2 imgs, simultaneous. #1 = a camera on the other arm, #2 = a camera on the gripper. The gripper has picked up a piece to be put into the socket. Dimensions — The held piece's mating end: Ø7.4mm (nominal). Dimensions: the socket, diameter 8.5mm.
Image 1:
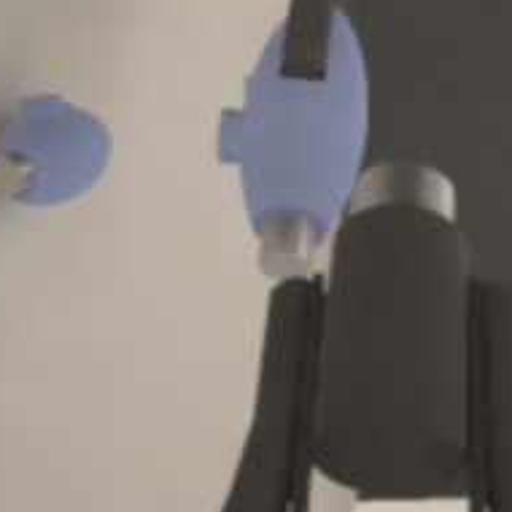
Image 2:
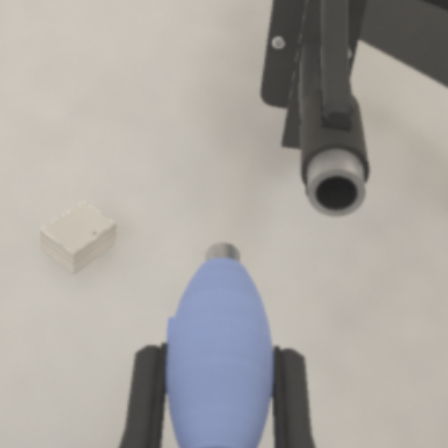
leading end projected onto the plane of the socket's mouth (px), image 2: (225, 237)
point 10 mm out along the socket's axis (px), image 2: (338, 223)
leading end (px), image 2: (222, 254)
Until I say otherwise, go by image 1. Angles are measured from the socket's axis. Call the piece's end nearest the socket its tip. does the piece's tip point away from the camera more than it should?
yes
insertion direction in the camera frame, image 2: [0.10, -0.57, 0.82]
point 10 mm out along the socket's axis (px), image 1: (405, 140)
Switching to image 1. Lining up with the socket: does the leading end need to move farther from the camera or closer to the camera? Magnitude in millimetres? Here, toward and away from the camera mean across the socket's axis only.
23 mm closer
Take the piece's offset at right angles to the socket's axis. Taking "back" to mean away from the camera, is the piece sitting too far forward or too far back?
too far back
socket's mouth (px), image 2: (336, 193)
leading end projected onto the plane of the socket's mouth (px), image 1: (279, 301)
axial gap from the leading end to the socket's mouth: 6 mm
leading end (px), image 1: (284, 267)
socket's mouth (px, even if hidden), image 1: (402, 198)
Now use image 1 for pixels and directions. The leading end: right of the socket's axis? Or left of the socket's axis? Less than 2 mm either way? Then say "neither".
left
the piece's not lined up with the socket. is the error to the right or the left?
to the left
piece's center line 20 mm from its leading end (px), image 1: (298, 158)
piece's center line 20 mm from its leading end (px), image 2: (220, 325)
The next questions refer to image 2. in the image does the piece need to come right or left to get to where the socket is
right
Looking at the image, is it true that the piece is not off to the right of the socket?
Yes
